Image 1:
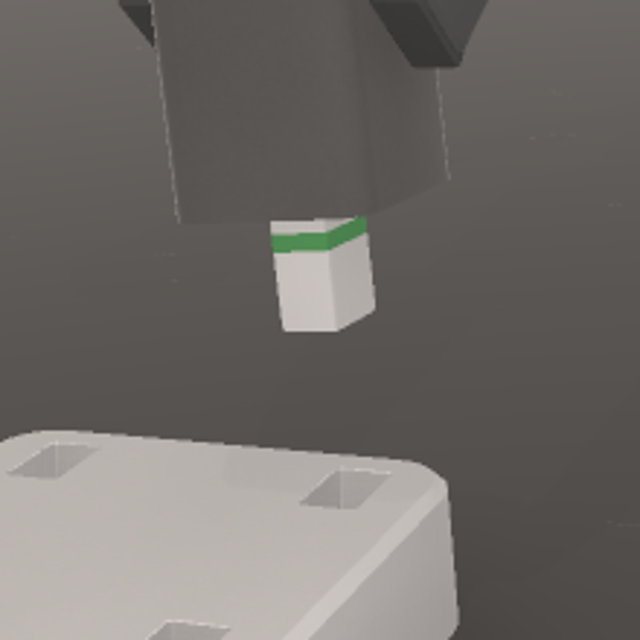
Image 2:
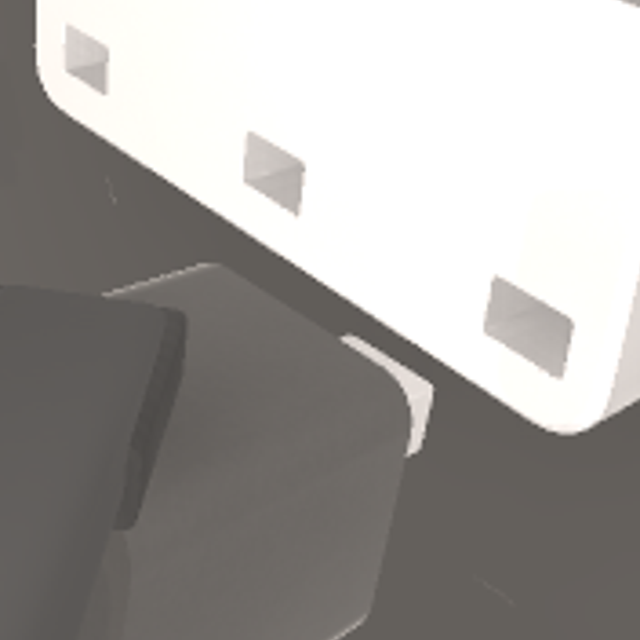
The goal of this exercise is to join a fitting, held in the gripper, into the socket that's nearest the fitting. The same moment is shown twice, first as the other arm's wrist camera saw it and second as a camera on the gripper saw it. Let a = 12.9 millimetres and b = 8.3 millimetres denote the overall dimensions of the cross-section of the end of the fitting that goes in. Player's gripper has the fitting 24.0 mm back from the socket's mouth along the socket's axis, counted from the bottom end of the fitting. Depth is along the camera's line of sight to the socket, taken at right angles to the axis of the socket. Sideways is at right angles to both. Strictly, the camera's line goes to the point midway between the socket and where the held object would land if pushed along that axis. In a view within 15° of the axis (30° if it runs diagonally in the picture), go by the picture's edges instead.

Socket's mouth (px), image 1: [345, 487]
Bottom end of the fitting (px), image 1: [330, 320]
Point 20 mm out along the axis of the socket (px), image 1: [332, 348]
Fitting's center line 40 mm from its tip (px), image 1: [295, 27]
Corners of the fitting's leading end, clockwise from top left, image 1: [283, 332], [324, 310], [375, 310], [336, 331]
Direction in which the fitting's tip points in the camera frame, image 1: [0.12, 0.99, 0.09]
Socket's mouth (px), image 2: [526, 327]
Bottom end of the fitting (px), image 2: [385, 390]
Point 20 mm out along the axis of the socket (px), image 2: [411, 379]
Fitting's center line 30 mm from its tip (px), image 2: [173, 490]
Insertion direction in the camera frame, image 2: [0.68, -0.20, 0.70]
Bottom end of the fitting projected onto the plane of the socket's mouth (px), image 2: [525, 326]
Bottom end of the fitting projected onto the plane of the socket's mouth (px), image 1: [345, 488]
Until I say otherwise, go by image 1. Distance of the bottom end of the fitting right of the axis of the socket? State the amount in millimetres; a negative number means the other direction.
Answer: 0.0
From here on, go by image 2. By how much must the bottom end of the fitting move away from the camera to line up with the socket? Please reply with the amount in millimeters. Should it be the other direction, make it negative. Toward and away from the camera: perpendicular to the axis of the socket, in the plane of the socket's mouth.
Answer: -0.1
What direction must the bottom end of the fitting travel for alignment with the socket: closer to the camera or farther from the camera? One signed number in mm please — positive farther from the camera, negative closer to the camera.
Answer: -0.1
